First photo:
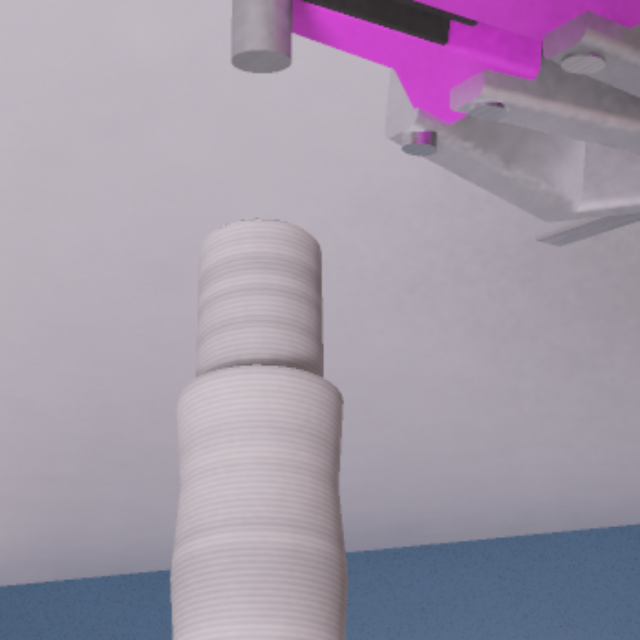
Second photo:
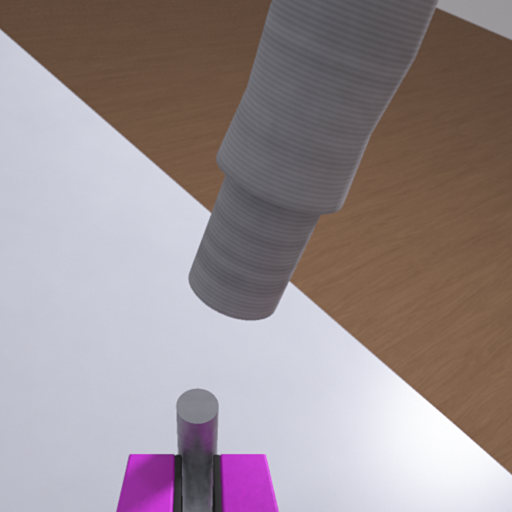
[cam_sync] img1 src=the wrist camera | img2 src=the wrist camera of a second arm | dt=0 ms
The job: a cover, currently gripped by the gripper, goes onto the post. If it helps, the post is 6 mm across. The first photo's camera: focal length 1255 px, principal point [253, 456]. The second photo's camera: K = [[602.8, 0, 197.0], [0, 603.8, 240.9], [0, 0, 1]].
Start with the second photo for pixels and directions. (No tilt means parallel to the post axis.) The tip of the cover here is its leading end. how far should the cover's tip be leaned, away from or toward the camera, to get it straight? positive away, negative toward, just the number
+8°
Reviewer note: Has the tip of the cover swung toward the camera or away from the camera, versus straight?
The tip has swung 8° toward the camera.
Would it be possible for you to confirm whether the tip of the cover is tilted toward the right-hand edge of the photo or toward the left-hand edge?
It is tilted toward the left-hand edge.
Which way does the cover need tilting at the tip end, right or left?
Right
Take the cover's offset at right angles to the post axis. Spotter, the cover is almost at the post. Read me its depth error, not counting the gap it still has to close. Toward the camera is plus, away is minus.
-2 mm
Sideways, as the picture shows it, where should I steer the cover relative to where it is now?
Further left
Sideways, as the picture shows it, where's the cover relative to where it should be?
Too far right
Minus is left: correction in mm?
-4 mm
